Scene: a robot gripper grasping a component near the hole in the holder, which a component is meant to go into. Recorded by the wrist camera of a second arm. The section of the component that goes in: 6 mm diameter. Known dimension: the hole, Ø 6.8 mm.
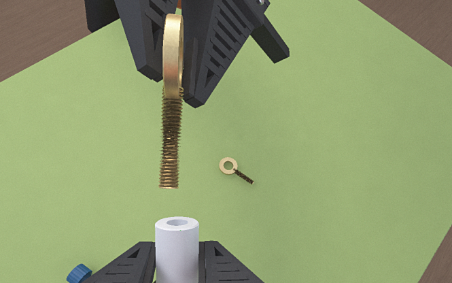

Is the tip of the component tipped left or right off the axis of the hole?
left

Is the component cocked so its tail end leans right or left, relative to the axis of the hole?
right

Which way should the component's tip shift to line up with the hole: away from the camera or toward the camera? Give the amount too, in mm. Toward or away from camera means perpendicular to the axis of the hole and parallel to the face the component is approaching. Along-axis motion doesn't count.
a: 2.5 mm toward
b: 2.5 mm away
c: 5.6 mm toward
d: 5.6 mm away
d

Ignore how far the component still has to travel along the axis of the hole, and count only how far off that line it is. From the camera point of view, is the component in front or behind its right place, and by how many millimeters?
In front, 5.6 mm

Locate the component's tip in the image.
(168, 187)

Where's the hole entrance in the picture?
(177, 222)

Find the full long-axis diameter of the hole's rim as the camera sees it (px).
22 px

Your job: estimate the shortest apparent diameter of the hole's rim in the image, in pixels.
6 px

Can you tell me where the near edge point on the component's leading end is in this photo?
(168, 189)

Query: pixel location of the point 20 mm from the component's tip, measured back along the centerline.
(171, 116)

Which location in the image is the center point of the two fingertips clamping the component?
(173, 89)

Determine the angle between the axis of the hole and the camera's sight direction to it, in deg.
73 degrees

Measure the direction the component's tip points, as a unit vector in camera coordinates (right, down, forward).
[-0.07, 0.99, 0.13]

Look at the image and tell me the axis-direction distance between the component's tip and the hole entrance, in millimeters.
12.1 mm

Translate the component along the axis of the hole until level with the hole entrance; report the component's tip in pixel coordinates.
(168, 228)
